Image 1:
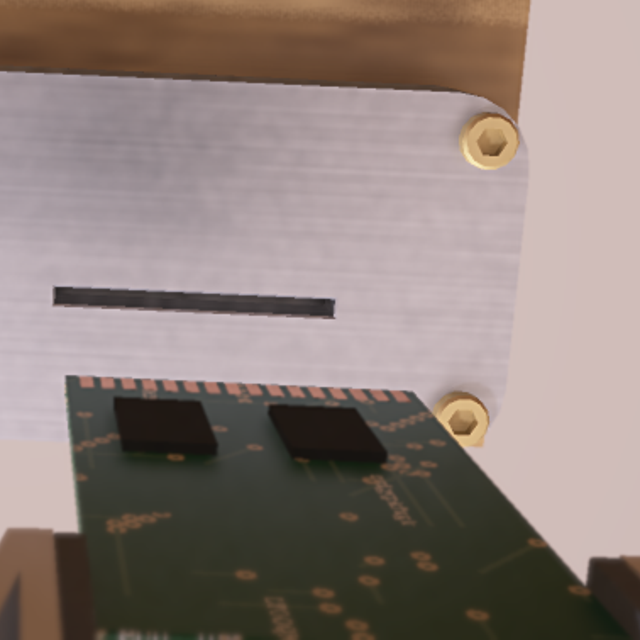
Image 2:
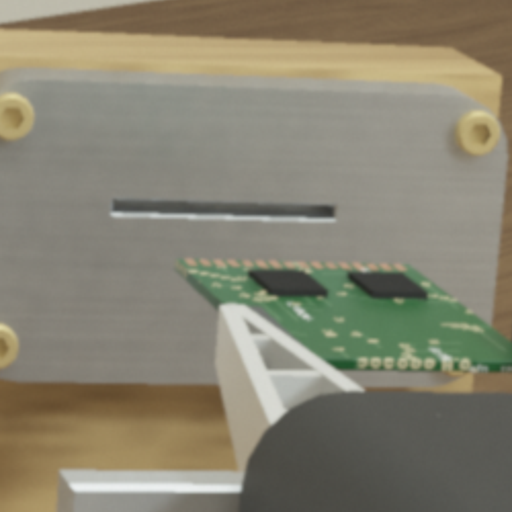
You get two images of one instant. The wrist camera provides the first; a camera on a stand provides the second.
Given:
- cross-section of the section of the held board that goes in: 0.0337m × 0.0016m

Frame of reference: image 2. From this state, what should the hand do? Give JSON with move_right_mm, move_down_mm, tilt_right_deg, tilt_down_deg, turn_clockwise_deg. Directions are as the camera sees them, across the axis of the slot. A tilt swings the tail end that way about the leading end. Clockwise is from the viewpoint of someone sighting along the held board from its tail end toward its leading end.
{"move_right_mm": -0.2, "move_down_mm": 0.0, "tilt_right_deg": 0, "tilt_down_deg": 0, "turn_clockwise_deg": 0}
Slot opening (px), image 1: (194, 302)
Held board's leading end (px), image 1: (237, 390)
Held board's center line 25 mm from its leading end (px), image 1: (281, 479)
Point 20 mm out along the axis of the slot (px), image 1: (216, 343)
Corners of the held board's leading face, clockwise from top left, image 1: (65, 374), (412, 390), (410, 406), (64, 390)
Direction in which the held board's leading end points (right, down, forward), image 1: [0.01, -0.18, 0.98]
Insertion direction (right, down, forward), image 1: [0.01, -0.18, 0.98]
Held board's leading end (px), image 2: (292, 267)
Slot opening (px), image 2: (224, 209)
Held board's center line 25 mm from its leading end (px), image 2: (341, 308)
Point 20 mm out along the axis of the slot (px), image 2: (258, 238)
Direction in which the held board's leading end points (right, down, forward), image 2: [-0.27, -0.24, 0.93]
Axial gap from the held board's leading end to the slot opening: 38 mm
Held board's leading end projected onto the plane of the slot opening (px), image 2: (226, 209)
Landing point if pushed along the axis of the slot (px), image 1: (193, 301)
